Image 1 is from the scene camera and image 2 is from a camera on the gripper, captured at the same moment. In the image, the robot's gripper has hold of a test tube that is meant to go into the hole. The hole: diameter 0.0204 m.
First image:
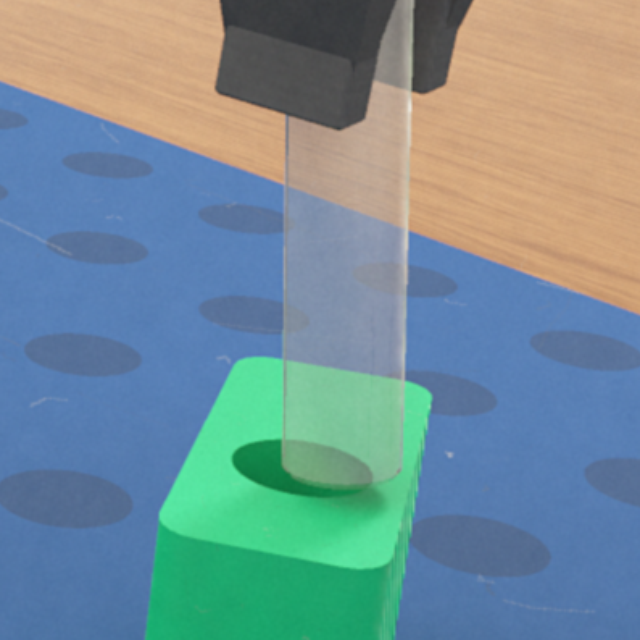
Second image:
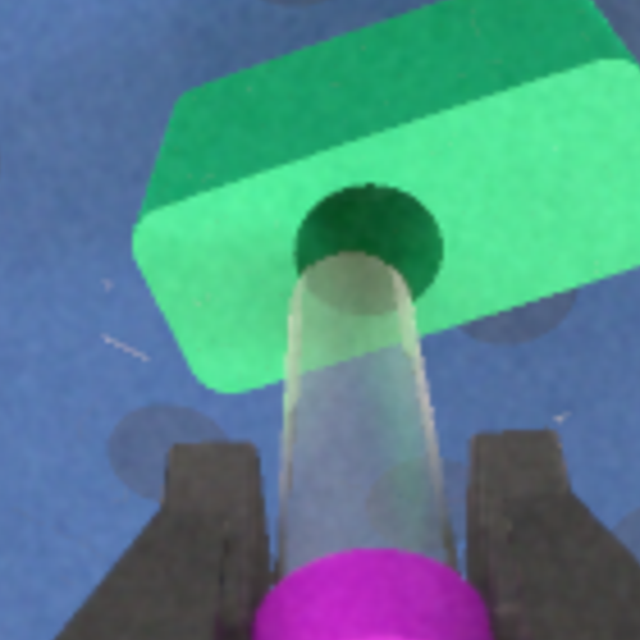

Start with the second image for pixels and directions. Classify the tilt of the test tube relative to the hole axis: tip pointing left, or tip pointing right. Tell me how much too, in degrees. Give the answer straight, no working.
Left, 1 degree

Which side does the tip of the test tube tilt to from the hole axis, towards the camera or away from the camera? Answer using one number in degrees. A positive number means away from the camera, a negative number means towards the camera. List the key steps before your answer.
Tip at [350, 307]
50 mm back along its center line: [362, 506]
If it were straight, that would be at [360, 558]
The difference has a component of 48.2 px towards the camera
At about 7.37 px/mm, that's 48.2 / 7.37 = 6.5 mm
Its tail end leans asin(6.5 / 50) = 7° that way, so its tip points away from the camera
=> 7

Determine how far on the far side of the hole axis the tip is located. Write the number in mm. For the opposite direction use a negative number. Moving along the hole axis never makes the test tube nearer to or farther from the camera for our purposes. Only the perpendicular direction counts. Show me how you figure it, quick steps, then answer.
The second image: tip at [350, 307], hole at [368, 251]
The first image: tip at [341, 471], hole at [301, 467]
Let g be the gap along the axis, d the offset away from the second image's camera, and s the offset to the right in the second image
s ≈ -2.9 mm
In the second image it looks 7.5 mm out along the axis: 0.47 g + 0.88 d + 0.02 s = 7.5
In the first image it looks 0.3 mm out along the axis: 0.92 g - 0.14 d + 0.36 s = 0.3
Solving: g = 2.6 mm, d = 7.2 mm
=> 7.2

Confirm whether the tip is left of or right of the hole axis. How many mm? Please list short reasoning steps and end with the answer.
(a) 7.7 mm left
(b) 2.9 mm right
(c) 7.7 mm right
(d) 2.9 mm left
Tip at [350, 307], hole at [368, 251]
Gap along the axis ≈ 2.6 mm
Pushed straight in, it lands at [350, 298]
Its miss has a component of 20.9 px left
Scale that way ≈ 7.27 px/mm
Offset = 20.9 / 7.27 = 2.9 mm
=> d

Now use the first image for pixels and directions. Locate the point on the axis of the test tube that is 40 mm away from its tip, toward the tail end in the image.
[346, 193]

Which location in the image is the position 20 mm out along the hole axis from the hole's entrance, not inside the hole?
[319, 337]

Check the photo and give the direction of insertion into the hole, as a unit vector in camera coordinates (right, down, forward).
[-0.07, 0.94, 0.32]

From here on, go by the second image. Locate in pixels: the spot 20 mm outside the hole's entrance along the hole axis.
[374, 329]

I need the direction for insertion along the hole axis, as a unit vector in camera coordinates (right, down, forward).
[-0.04, -0.47, 0.88]

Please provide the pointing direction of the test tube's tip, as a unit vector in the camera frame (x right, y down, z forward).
[-0.05, -0.35, 0.93]

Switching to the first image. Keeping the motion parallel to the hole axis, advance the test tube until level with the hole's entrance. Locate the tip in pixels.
[339, 487]

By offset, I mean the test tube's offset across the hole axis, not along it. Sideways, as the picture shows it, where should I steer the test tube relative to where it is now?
Further left

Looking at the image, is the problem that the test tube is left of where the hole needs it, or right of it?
It's right of it.

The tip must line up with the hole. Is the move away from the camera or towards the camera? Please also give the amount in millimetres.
Away, 5.3 mm

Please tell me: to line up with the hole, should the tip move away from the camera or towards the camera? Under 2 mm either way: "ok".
Away
